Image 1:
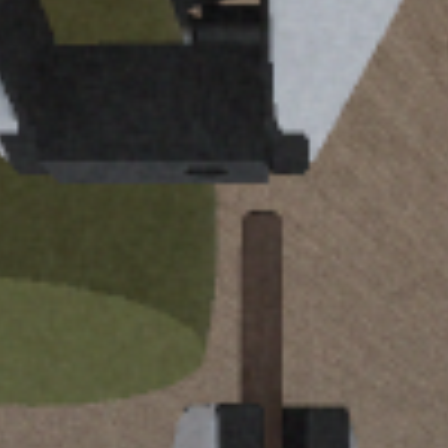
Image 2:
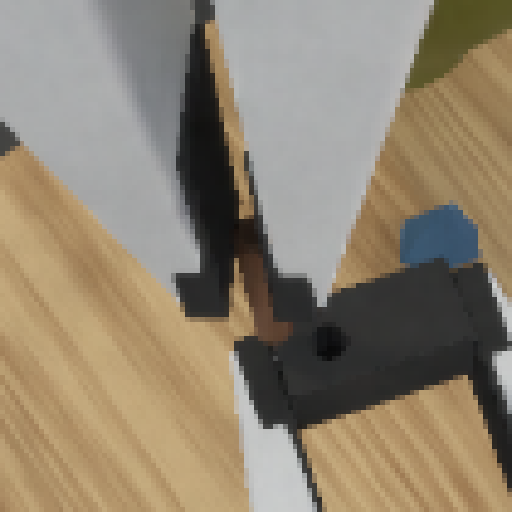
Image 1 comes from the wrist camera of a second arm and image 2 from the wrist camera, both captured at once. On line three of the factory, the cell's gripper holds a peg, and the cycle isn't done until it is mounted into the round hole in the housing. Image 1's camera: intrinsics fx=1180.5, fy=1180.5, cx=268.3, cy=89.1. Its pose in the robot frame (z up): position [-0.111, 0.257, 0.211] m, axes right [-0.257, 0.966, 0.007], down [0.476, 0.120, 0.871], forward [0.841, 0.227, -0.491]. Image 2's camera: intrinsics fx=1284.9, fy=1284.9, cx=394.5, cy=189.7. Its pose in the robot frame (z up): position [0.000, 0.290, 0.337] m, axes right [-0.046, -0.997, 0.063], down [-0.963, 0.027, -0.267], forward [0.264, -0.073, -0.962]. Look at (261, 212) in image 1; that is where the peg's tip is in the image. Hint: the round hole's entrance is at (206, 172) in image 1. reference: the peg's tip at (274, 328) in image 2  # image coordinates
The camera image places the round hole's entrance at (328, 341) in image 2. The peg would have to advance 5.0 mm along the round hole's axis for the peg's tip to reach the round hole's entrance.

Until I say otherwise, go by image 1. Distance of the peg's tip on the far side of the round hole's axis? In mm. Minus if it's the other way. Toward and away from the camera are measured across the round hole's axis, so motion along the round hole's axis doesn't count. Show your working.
Image 1: tip at (261, 212), round hole at (206, 172)
Image 2: tip at (274, 328), round hole at (328, 341)
Let g be the gap along the axis, d the offset away from image 1's camera, and s the offset to the right in image 1
s ≈ 7.5 mm
In image 1 it looks 5.3 mm out along the axis: 0.98 g + 0.2 d = 5.3
In image 2 it looks 2.9 mm out along the axis: 0.38 g + 0.92 d - 0.14 s = 2.9
Solving: g = 4.9 mm, d = 2.2 mm
Answer: 2.2

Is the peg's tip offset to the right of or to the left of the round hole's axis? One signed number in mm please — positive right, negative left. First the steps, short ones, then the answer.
Tip at (261, 212), round hole at (206, 172)
Gap along the axis ≈ 5.0 mm
Pushed straight in, it lands at (261, 176)
Its miss has a component of 55.7 px right
Scale that way ≈ 7.39 px/mm
Offset = 55.7 / 7.39 = 7.5 mm
Answer: 7.5

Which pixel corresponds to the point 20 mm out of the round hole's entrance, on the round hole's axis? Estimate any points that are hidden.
(203, 323)

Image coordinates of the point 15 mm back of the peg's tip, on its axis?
(261, 325)

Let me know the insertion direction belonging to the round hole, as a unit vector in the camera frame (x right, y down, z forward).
[0.00, -0.96, 0.27]

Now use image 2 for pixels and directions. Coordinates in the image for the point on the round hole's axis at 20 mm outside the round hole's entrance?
(322, 287)

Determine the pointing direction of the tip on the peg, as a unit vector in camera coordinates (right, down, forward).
[0.00, 0.48, 0.88]

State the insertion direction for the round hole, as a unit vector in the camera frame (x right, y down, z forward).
[0.00, 0.48, 0.88]

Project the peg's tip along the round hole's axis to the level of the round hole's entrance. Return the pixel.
(276, 341)

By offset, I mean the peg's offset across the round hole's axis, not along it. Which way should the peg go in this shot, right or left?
It should go right.

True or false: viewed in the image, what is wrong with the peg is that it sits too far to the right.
False
